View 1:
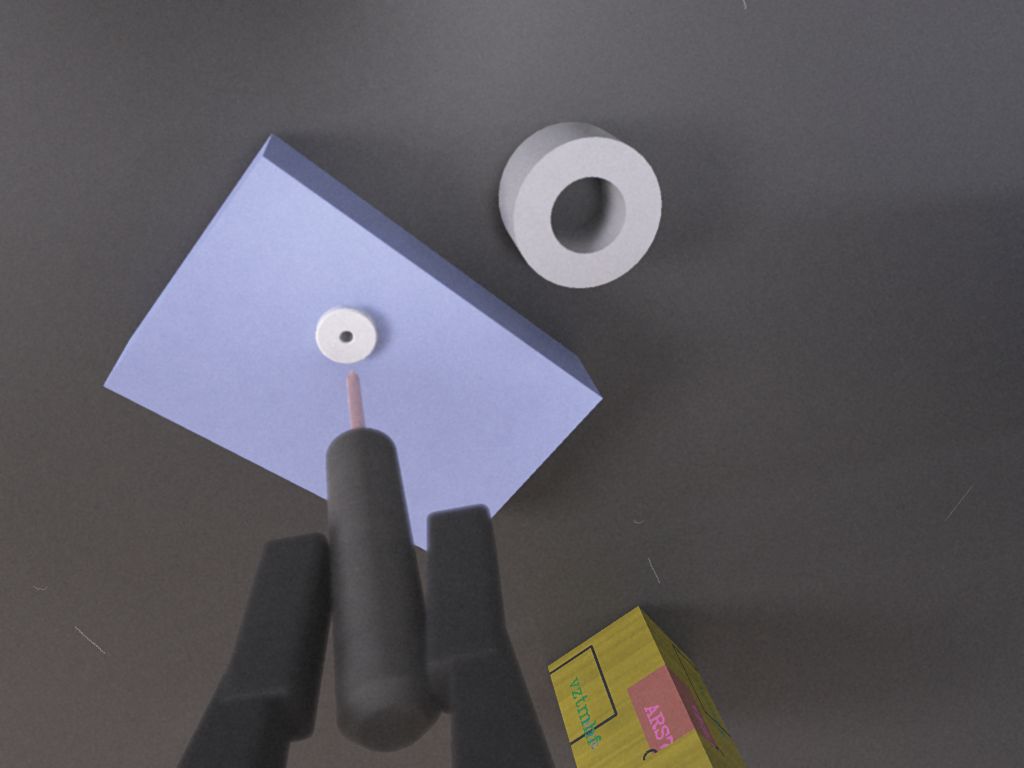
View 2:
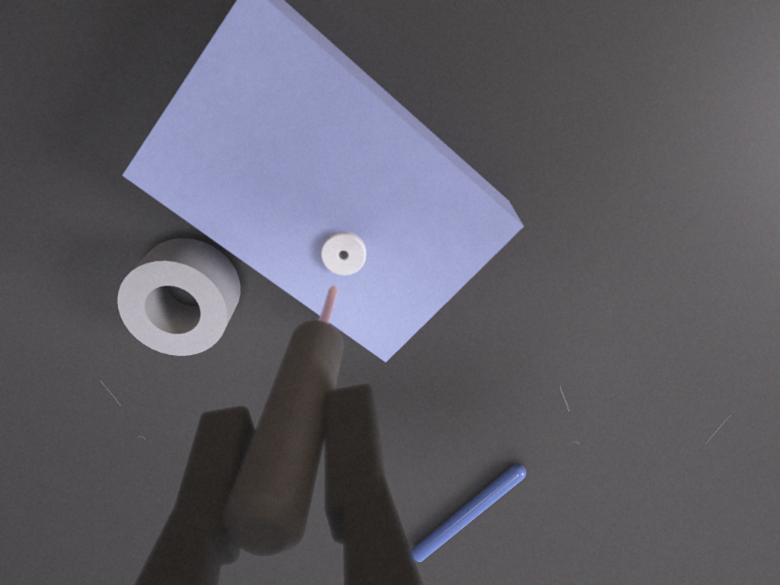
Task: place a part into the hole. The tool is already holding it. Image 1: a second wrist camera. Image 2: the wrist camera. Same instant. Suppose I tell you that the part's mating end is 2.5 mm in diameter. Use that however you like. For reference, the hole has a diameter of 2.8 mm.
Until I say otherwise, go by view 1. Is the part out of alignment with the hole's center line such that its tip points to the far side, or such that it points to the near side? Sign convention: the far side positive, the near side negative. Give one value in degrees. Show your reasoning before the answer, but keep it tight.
Tip at (352, 370)
50 mm back along its center line: (371, 539)
If it were straight, that would be at (355, 535)
The difference has a component of 5.4 px to the far side
At about 5.65 px/mm, that's 5.4 / 5.65 = 1.0 mm
Its tail end leans asin(1.0 / 50) = 1° that way, so its tip points to the near side
Final answer: -1

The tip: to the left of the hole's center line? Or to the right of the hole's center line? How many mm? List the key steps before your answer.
Tip at (352, 370), hole at (347, 337)
Gap along the axis ≈ 17.5 mm
Pushed straight in, it lands at (351, 333)
Its miss has a component of 4.3 px right
Scale that way ≈ 4.75 px/mm
Offset = 4.3 / 4.75 = 0.9 mm
Final answer: 0.9 mm right

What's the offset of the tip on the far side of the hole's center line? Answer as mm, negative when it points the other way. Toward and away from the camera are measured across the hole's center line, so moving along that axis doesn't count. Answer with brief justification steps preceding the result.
View 1: tip at (352, 370), hole at (347, 337)
View 2: tip at (334, 285), hole at (343, 255)
Let g be the gap along the axis, d the offset away from view 1's camera, and s the offset to the right in view 1
s ≈ 0.9 mm
In view 1 it looks 6.5 mm out along the axis: 0.42 g + 0.91 d - 0.01 s = 6.5
In view 2 it looks 8.0 mm out along the axis: 0.4 g - 0.91 d + 0.1 s = 8.0
Solving: g = 17.6 mm, d = -1.0 mm
Final answer: -1.0

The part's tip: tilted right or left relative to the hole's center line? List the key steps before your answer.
Tip at (352, 370)
50 mm back along its center line: (371, 539)
If it were straight, that would be at (355, 535)
The difference has a component of 15.7 px right
At about 7.32 px/mm, that's 15.7 / 7.32 = 2.1 mm
Its tail end leans asin(2.1 / 50) = 2° that way, so its tip points left
Final answer: Left
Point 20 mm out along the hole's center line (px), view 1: (347, 380)
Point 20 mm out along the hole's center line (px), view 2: (337, 286)
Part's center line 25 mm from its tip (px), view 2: (320, 332)
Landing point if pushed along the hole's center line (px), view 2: (339, 258)
